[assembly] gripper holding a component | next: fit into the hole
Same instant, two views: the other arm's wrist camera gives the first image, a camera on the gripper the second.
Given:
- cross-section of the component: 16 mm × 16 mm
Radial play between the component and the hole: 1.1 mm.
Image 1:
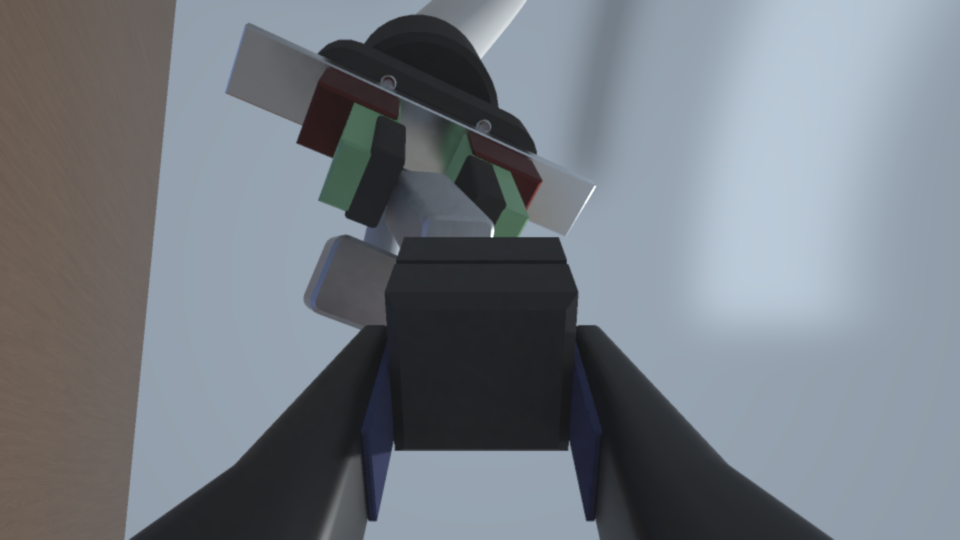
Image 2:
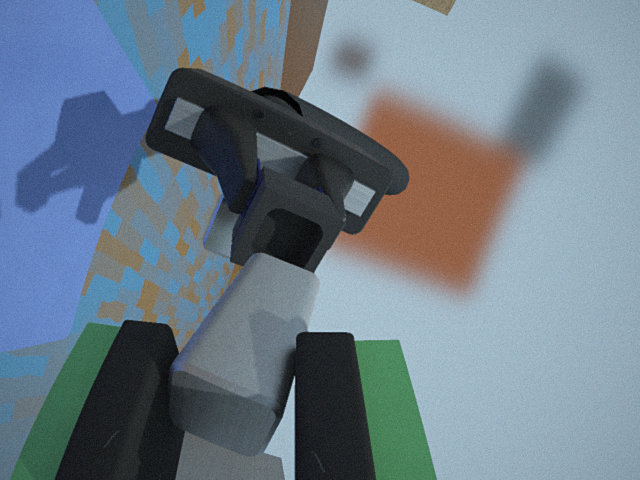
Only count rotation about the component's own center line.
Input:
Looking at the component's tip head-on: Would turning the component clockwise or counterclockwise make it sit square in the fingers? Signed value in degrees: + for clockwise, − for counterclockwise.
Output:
17
